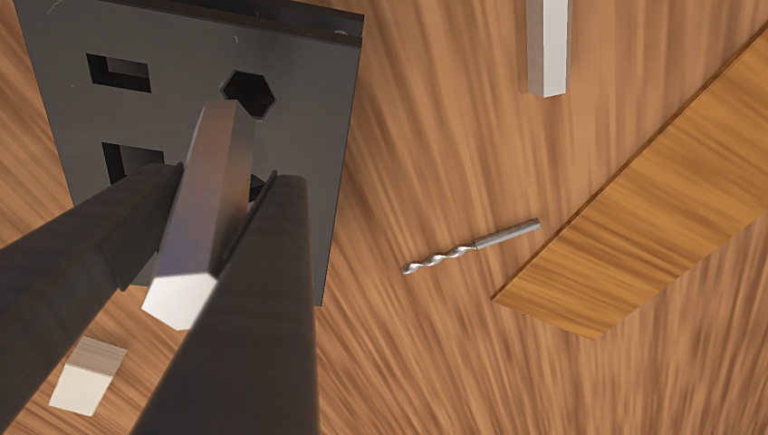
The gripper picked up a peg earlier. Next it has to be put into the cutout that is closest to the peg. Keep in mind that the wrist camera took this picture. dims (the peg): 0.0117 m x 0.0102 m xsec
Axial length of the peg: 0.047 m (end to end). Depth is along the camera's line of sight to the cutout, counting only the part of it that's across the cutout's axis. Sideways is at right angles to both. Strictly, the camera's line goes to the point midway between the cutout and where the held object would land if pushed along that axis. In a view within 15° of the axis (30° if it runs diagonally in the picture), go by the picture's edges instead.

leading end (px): (226, 123)
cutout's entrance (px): (248, 95)
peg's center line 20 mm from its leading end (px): (215, 179)
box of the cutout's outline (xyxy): [223, 72, 273, 117]
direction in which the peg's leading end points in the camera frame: [-0.17, -0.64, 0.75]
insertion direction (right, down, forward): [-0.01, -0.61, 0.79]
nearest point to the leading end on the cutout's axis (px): (232, 124)
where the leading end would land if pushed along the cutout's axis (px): (243, 94)
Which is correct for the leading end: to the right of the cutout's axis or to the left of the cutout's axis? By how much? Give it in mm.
1.1 mm left
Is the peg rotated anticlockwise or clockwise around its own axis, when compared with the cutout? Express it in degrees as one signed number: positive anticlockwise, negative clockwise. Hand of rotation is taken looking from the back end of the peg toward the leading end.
+8
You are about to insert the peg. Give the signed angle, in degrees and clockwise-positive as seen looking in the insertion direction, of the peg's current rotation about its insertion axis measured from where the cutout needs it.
-8°
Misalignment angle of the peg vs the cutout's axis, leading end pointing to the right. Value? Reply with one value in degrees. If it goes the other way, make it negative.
-9
